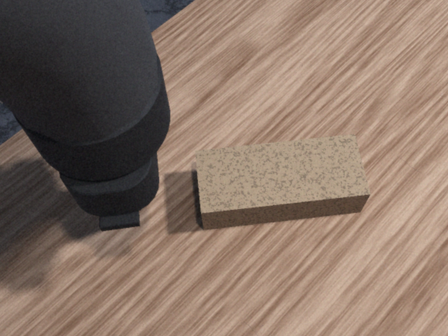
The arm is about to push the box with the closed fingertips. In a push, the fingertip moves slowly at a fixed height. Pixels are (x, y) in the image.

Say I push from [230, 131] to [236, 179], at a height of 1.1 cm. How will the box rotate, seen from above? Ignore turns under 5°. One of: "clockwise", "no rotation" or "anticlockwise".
anticlockwise
